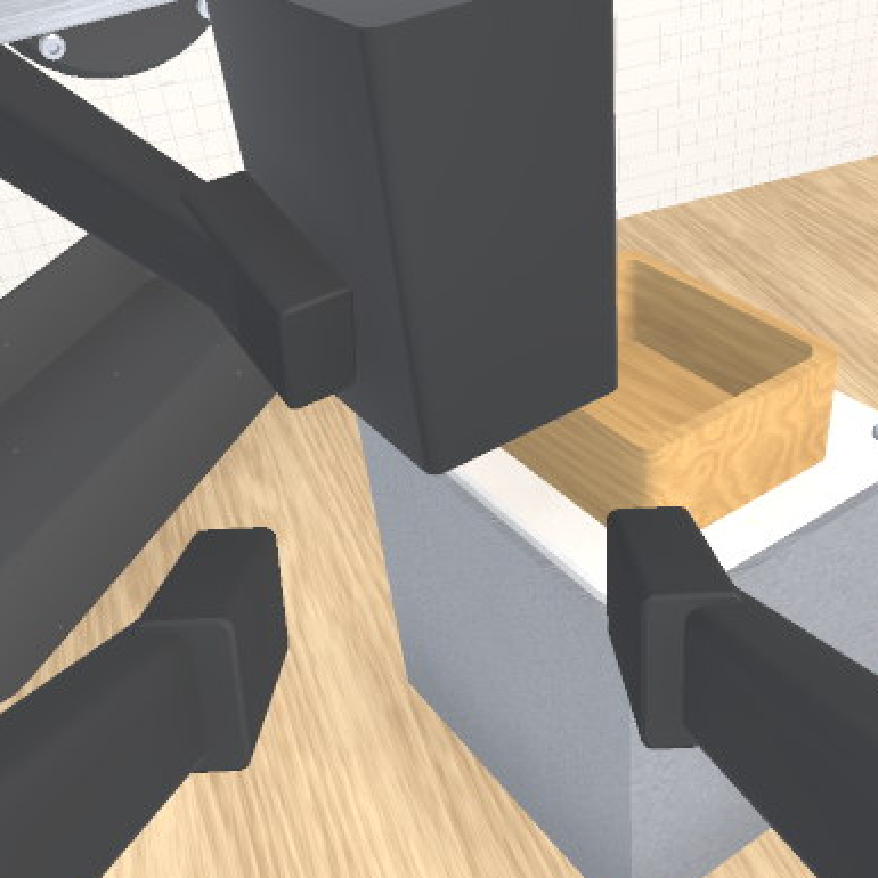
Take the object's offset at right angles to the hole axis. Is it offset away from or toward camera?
Toward

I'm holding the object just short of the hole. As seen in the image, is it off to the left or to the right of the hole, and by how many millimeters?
To the left, 32.0 mm
